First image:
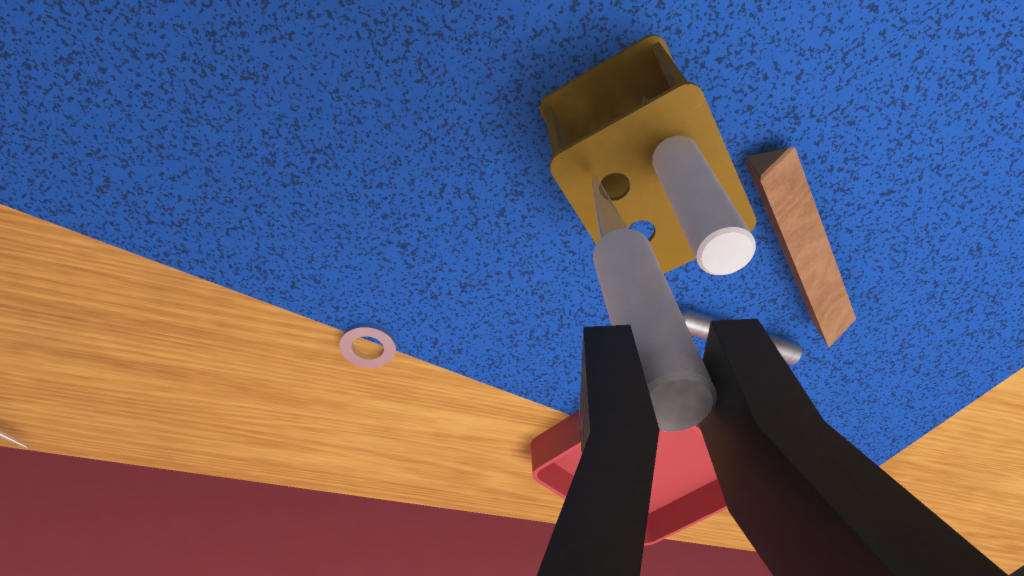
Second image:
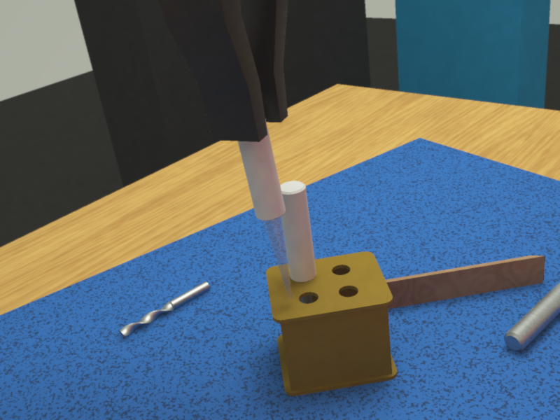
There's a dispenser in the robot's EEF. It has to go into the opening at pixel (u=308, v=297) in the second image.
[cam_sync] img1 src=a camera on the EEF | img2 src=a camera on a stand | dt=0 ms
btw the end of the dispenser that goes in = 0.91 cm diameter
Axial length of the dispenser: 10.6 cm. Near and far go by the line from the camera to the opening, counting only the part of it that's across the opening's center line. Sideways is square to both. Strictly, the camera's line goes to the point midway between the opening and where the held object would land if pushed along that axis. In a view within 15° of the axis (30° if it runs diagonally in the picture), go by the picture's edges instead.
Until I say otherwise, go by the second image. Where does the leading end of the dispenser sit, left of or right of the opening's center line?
Left

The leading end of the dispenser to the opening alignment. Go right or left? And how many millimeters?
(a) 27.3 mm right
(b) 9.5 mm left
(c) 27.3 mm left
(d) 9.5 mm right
d

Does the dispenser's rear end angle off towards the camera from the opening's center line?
No

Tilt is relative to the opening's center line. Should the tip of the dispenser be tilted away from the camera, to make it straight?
Yes

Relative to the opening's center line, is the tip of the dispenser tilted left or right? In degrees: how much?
Right, 4 deg

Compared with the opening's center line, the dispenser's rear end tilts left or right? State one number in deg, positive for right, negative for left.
-4

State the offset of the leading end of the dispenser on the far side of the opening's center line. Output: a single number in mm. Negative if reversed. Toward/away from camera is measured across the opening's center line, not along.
-4.1

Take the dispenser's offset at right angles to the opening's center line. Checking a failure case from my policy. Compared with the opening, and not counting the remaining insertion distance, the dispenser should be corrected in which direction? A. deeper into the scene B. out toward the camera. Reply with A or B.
A
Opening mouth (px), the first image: (614, 187)
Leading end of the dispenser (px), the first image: (593, 176)
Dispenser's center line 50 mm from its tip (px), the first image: (621, 253)
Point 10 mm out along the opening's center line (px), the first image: (619, 202)
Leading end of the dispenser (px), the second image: (290, 298)
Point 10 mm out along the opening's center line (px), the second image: (306, 282)
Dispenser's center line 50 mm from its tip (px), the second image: (271, 214)
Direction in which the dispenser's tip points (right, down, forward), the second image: [0.20, 0.89, 0.41]
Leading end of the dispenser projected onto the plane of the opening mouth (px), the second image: (291, 304)
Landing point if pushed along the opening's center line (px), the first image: (591, 170)

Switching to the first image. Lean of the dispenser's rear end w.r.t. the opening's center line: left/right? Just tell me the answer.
Right

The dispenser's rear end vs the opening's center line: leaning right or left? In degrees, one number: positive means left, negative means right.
-2
